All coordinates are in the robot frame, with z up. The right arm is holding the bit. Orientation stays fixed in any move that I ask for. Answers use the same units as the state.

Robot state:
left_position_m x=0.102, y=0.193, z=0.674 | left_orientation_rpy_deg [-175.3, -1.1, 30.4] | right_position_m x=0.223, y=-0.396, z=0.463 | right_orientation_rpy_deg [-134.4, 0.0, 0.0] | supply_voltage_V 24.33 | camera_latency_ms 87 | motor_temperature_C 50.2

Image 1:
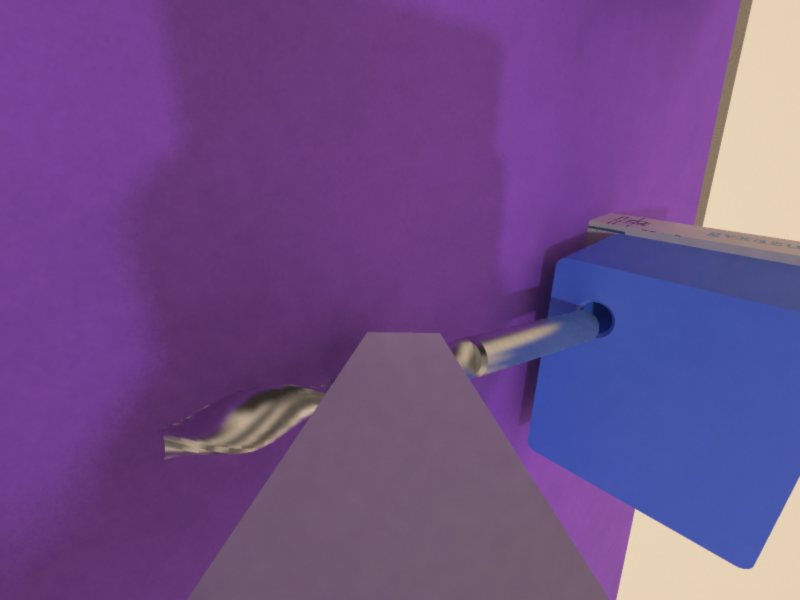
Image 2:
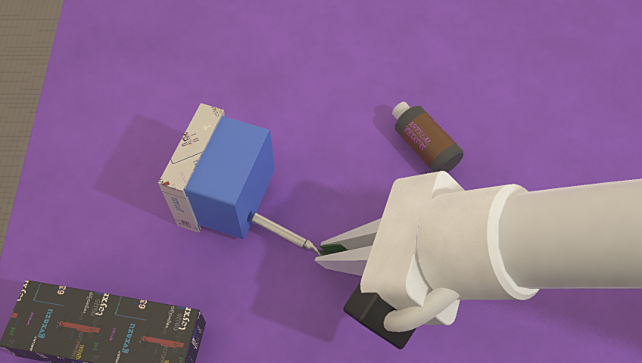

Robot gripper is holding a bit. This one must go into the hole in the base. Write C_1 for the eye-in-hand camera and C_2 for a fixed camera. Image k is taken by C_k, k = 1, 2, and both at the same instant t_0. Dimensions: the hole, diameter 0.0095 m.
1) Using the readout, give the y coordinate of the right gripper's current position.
-0.396
